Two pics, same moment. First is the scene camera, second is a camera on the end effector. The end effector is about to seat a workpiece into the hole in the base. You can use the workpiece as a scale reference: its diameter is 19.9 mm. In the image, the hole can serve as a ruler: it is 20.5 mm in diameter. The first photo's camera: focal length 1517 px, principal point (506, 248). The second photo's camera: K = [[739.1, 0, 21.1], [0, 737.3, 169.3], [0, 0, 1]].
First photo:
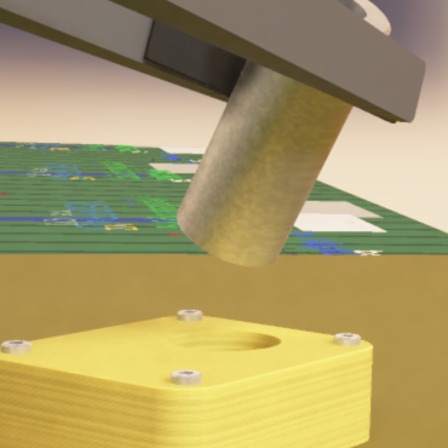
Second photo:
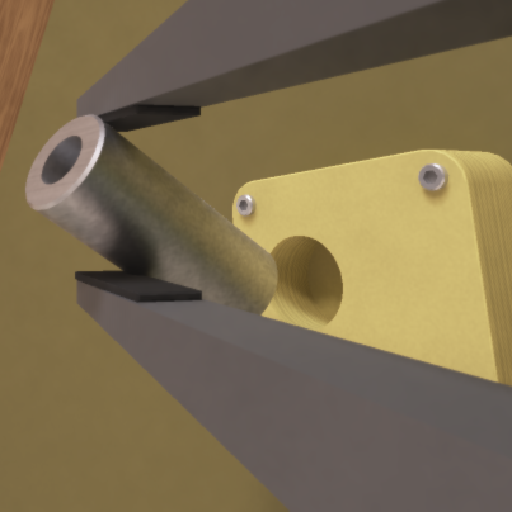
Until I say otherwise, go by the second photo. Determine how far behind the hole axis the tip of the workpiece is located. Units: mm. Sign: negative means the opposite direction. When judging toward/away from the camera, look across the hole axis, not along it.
0
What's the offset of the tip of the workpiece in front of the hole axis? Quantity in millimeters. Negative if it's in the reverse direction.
0
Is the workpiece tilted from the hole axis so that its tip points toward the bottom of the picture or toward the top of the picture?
down
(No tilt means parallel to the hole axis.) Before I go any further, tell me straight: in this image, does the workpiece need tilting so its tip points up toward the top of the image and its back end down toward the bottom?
Yes
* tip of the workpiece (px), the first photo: (228, 233)
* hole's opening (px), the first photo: (225, 340)
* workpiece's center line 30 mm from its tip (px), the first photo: (294, 96)
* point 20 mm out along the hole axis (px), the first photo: (228, 232)
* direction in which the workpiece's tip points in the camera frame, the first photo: [-0.46, 0.79, 0.40]
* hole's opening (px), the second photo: (301, 282)
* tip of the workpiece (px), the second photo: (235, 288)
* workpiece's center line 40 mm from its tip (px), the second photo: (97, 186)
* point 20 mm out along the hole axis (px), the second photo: (234, 288)
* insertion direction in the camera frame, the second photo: [0.87, 0.02, 0.50]
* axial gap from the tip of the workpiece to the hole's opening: 20 mm
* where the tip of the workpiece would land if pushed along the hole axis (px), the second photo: (301, 282)
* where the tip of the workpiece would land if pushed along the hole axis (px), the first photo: (225, 340)
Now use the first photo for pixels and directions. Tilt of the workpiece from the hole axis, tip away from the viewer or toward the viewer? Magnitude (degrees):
away, 23°
